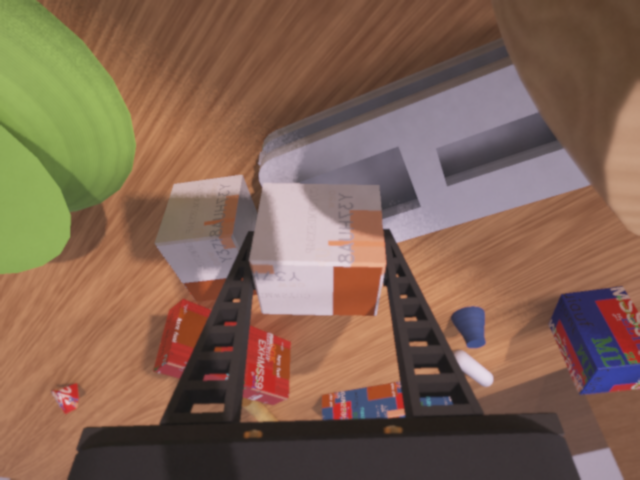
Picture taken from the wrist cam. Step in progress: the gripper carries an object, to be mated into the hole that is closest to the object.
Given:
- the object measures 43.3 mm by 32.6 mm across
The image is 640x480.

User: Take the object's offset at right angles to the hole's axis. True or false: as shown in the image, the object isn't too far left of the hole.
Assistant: False
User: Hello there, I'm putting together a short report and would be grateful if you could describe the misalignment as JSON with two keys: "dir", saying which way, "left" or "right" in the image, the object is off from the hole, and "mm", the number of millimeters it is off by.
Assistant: {"dir": "left", "mm": 15.5}
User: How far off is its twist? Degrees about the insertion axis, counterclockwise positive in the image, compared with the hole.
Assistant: -23.8
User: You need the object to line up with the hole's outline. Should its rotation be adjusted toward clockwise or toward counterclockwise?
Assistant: It should be adjusted toward counterclockwise.
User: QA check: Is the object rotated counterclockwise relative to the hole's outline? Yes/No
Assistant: No
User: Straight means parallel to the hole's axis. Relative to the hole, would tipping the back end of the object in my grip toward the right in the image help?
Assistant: Yes
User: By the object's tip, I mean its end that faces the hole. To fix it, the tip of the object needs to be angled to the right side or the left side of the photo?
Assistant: It needs to be angled to the left side.
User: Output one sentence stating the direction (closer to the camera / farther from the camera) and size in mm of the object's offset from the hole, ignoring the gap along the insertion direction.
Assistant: The object is 2.8 mm closer to the camera.
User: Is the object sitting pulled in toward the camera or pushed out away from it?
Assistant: Pulled in toward the camera, 2.8 mm.
